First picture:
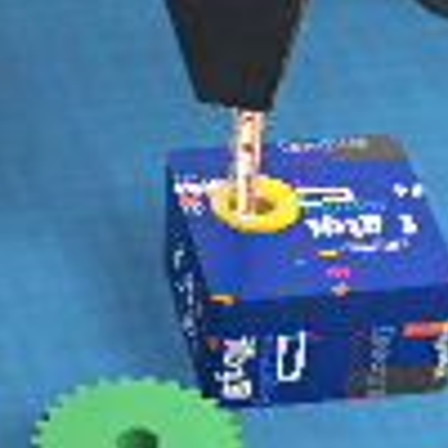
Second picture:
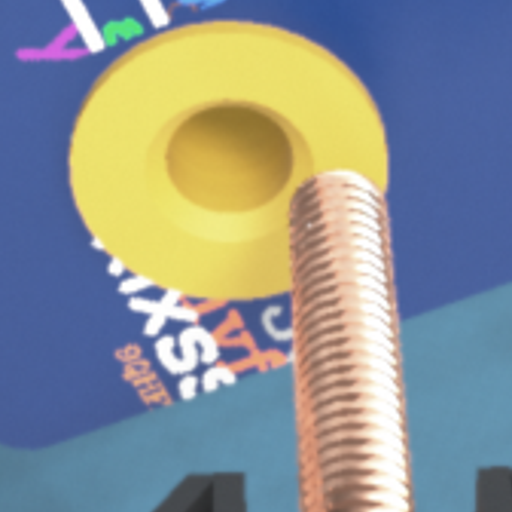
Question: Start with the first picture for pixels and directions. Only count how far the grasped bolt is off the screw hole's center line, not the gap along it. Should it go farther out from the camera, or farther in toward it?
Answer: Farther out from the camera, 5.9 mm.
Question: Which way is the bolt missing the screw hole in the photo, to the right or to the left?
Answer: It's missing it to the left.
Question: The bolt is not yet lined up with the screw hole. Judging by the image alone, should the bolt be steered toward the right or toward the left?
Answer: Toward the right
